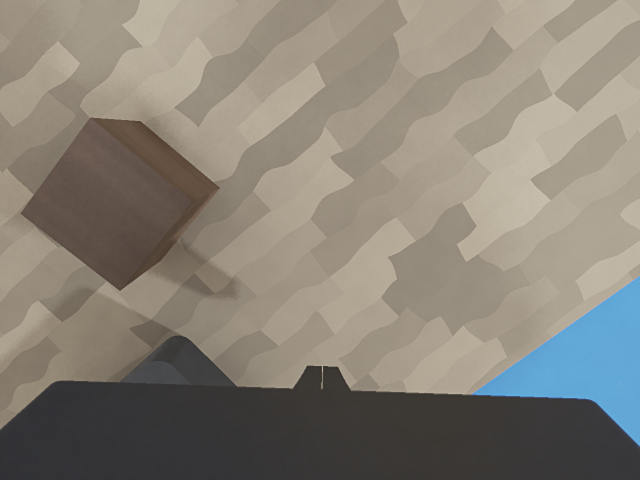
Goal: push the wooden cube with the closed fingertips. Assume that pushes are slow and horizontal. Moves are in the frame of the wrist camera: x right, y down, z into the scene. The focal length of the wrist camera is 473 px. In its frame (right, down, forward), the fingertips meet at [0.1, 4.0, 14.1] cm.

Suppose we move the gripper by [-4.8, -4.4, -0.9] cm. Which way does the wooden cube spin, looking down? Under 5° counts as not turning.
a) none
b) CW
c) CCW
a
